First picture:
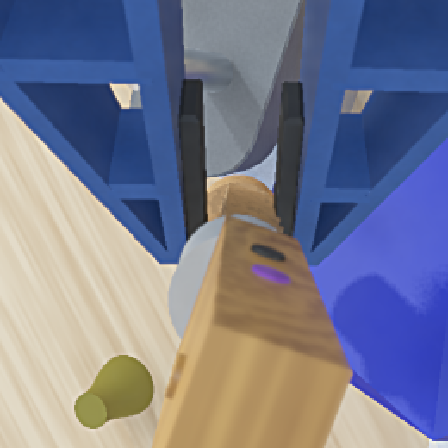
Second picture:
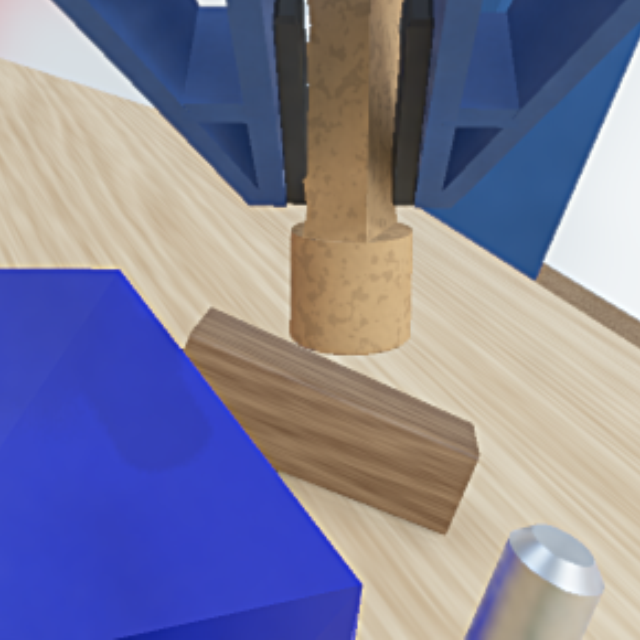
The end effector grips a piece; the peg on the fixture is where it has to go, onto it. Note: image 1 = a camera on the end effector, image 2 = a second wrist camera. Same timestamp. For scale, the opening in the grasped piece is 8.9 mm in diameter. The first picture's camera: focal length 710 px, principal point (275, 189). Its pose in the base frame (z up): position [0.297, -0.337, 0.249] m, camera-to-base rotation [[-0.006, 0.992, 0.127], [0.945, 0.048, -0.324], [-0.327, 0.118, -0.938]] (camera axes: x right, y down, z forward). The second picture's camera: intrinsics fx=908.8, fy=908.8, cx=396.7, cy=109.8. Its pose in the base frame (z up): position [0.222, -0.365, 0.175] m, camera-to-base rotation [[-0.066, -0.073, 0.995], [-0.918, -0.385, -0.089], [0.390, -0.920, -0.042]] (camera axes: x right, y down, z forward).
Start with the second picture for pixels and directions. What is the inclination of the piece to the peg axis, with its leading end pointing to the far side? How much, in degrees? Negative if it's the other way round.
7

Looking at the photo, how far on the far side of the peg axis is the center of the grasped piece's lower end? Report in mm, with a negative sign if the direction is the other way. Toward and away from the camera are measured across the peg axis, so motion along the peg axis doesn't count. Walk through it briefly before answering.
The second picture: leading end at (350, 335), peg at (563, 544)
The first picture: leading end at (238, 214), peg at (135, 65)
Let g be the gap along the axis, d the offset away from the second picture's camera, and s the offset to the right in the second picture
s ≈ -24.9 mm
In the second picture it looks 7.2 mm out along the axis: 0.93 g + 0.36 d + 0.06 s = 7.2
In the first picture it looks 21.5 mm across the axis (down is positive): 0.98 d - 0.18 s = 21.5
Solving: g = 2.6 mm, d = 17.4 mm
Answer: 17.4
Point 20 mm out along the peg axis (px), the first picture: (60, 58)
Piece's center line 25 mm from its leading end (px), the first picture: (237, 246)
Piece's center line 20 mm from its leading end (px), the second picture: (353, 144)
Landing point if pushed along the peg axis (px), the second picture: (340, 358)
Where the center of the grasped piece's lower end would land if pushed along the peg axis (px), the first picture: (244, 212)
